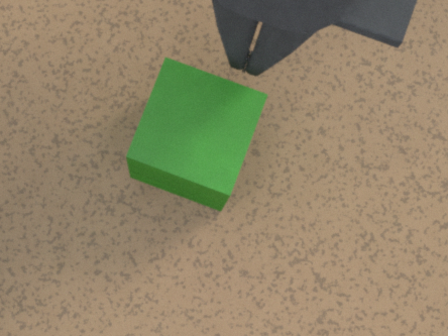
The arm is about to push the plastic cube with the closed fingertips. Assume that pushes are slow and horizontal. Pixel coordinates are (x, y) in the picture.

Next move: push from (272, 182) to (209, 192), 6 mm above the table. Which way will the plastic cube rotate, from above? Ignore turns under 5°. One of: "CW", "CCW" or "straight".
CW
